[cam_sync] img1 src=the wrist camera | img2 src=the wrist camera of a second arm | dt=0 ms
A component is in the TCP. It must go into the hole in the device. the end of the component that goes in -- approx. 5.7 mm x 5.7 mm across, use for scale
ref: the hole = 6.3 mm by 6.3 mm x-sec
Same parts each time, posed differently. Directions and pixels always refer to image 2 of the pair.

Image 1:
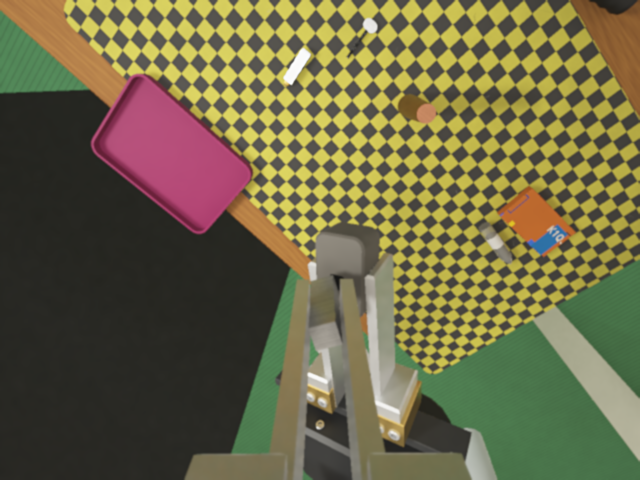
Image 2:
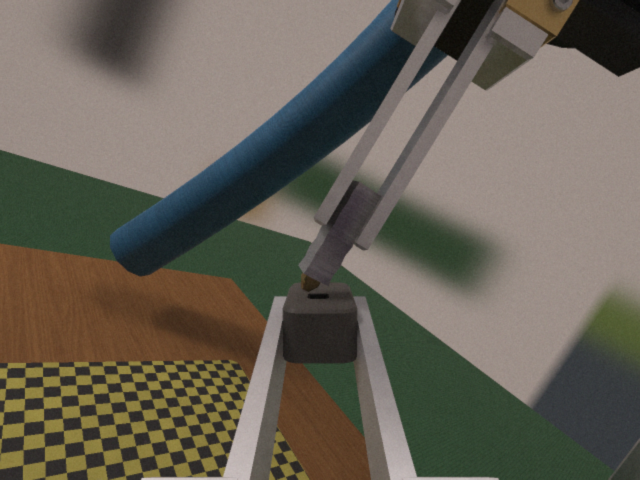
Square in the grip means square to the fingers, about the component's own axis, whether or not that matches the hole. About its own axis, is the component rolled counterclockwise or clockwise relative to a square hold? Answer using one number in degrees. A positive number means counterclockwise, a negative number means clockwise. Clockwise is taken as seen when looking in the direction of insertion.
15.8

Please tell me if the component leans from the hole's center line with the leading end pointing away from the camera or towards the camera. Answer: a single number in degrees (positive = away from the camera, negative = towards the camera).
-0.6

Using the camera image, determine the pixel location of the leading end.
(304, 289)

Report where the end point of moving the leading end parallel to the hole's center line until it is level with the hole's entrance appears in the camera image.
(304, 296)

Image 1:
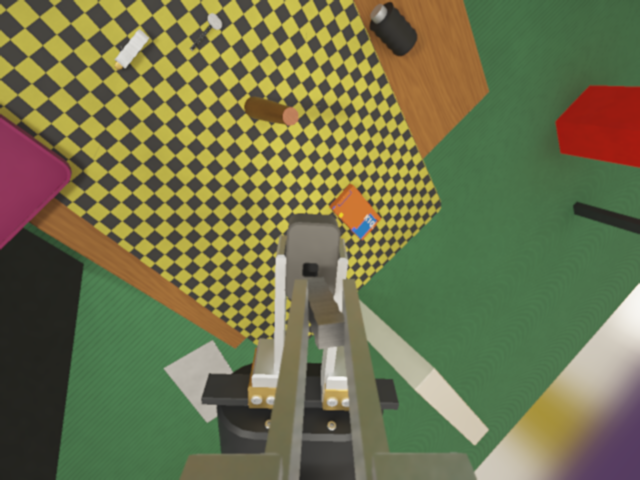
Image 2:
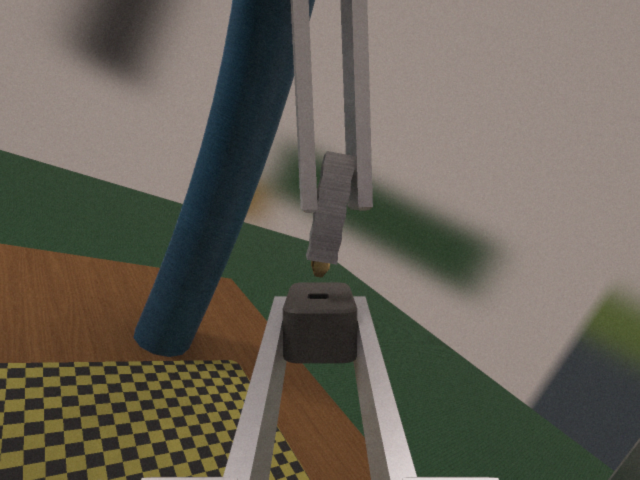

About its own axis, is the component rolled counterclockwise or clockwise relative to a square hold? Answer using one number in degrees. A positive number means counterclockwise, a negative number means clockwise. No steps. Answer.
0.0

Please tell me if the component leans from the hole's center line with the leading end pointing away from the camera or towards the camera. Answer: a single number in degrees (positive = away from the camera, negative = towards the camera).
-0.8

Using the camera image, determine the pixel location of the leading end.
(318, 276)

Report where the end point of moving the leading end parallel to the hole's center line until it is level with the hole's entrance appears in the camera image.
(318, 298)

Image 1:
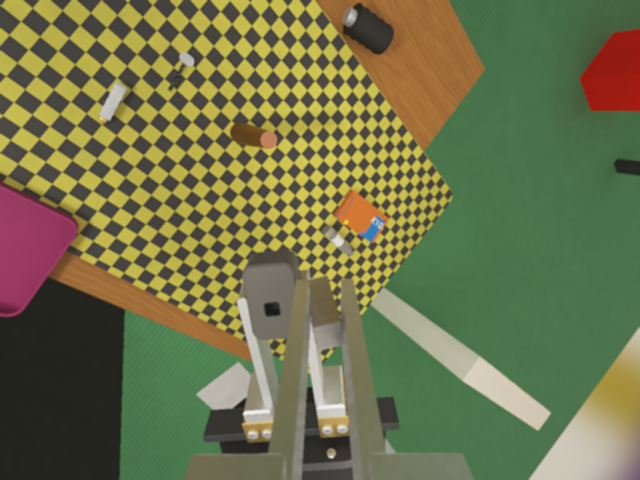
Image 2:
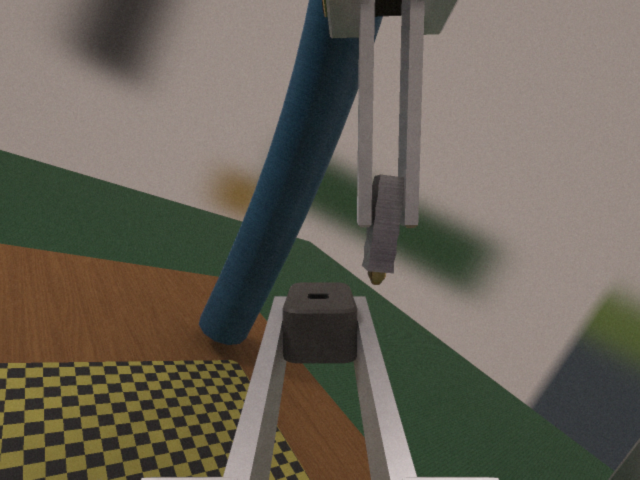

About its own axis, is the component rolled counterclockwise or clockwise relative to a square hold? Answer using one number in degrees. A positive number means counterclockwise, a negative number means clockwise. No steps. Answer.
10.2

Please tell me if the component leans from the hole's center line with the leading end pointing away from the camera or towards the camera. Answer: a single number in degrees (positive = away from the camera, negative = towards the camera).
0.1

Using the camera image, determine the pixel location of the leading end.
(375, 284)

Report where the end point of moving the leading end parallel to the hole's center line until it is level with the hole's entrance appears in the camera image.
(375, 287)

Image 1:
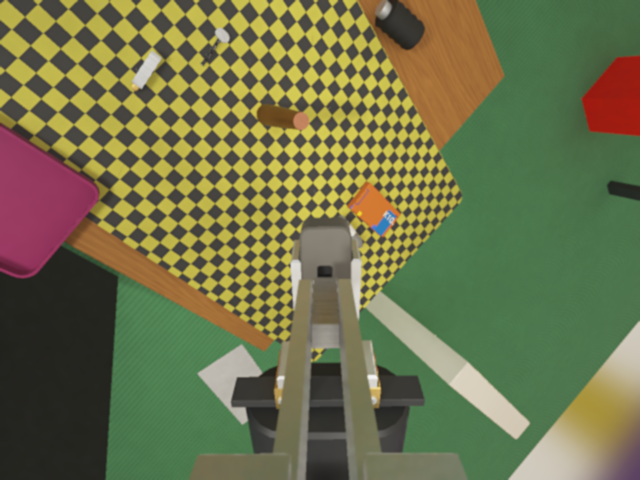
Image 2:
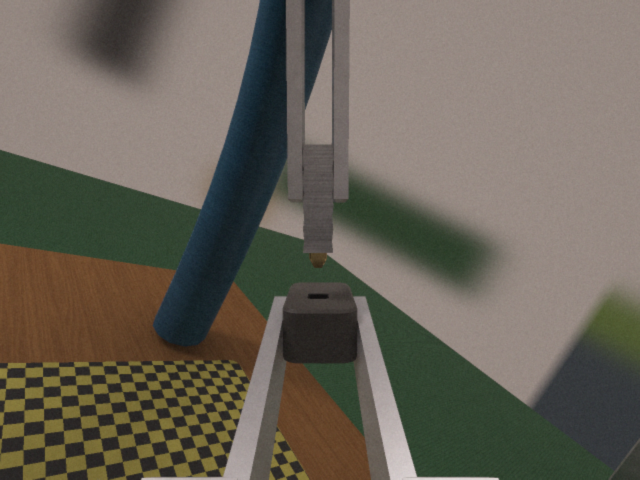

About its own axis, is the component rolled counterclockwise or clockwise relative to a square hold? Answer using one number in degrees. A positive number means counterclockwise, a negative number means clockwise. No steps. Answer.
0.0

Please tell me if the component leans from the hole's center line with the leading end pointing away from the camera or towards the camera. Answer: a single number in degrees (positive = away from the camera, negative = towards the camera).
0.0

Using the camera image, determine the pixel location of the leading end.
(318, 267)

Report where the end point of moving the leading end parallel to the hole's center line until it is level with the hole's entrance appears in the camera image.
(318, 296)
